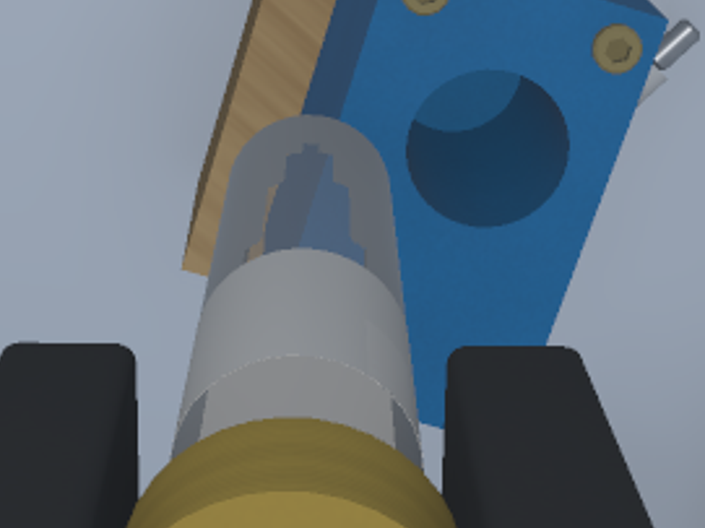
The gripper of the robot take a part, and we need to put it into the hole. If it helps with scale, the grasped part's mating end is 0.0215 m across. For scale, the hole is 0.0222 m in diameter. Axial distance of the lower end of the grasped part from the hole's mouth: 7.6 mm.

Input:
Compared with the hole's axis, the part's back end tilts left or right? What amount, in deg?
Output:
1 deg left

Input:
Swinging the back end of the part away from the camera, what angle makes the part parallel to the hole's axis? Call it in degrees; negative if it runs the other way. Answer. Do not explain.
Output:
+1

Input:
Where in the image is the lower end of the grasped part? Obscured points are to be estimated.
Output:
[308, 192]

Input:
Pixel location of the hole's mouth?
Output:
[487, 149]

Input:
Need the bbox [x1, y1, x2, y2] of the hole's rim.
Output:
[406, 69, 569, 226]

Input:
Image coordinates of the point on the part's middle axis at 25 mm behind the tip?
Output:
[306, 250]

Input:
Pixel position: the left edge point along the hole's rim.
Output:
[407, 166]

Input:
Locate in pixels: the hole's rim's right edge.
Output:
[568, 133]

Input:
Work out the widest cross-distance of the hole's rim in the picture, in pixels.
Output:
164

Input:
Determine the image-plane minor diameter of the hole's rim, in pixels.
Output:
155

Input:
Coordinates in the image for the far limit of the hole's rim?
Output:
[501, 225]

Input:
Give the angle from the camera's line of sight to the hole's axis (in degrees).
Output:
17

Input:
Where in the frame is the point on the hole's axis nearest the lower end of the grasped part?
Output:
[493, 165]

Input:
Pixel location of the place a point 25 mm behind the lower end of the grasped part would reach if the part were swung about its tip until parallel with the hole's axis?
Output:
[310, 253]

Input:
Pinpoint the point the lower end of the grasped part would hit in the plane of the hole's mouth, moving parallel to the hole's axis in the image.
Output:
[308, 176]
